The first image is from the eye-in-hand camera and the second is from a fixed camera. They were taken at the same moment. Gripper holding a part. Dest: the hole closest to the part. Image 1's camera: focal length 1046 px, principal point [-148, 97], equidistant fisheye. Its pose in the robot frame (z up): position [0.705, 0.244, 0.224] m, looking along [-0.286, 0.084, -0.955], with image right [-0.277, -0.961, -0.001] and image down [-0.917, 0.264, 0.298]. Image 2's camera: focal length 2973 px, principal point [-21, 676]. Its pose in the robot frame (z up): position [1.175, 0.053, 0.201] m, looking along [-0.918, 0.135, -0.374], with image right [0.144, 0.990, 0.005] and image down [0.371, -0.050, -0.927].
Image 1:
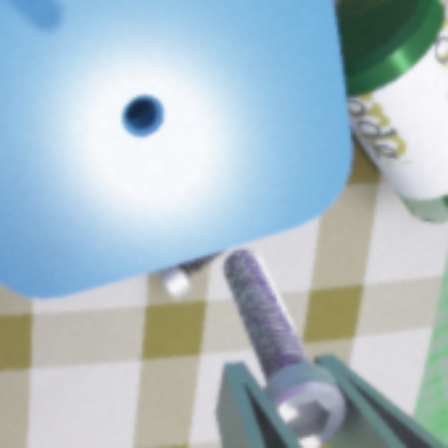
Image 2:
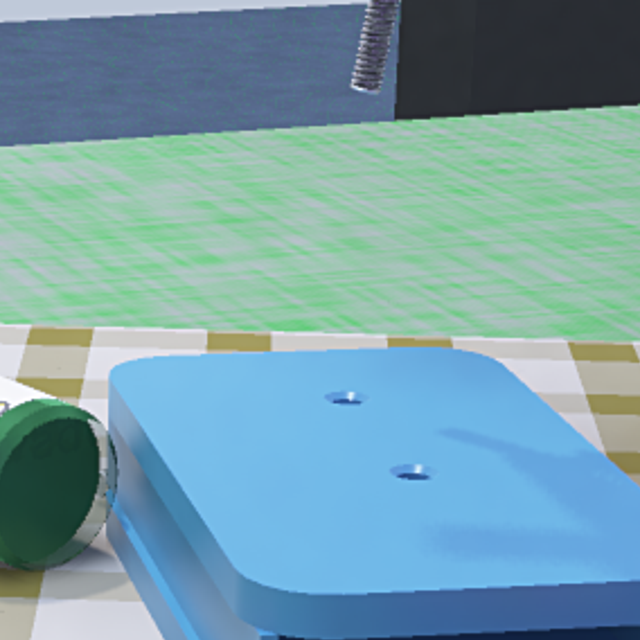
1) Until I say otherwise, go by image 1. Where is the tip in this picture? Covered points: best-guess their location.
[241, 265]
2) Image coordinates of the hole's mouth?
[143, 116]
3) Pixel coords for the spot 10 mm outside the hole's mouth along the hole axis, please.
[156, 132]
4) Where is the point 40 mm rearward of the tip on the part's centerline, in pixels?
[304, 412]
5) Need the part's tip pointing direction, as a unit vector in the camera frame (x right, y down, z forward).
[0.15, -0.27, 0.95]
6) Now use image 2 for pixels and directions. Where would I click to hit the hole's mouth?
[347, 398]
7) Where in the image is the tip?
[365, 89]
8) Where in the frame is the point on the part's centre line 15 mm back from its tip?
[381, 11]
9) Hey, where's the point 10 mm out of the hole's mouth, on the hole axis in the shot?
[349, 348]
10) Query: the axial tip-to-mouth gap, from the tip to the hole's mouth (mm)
60.1 mm
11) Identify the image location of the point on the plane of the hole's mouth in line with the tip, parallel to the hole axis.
[349, 393]
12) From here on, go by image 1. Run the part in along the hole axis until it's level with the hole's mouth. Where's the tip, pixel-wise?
[140, 130]
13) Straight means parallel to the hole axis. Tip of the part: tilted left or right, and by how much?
Right by 9°
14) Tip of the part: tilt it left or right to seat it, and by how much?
Left by 9°
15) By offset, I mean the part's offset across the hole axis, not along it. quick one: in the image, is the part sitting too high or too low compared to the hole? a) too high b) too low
b
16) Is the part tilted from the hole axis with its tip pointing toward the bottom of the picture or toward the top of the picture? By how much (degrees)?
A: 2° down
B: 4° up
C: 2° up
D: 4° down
A
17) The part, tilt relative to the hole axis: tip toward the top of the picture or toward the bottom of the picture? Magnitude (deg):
Down, 2°
